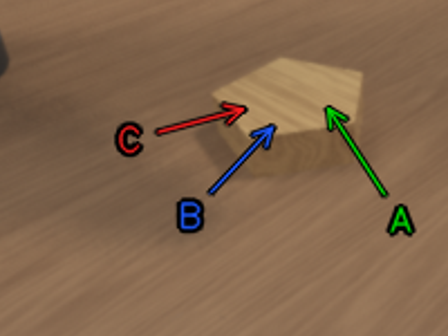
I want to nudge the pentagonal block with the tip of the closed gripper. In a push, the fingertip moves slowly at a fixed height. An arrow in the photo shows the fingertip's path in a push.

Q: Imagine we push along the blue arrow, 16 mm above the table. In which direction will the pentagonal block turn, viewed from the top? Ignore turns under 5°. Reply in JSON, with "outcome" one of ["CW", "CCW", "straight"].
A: {"outcome": "straight"}
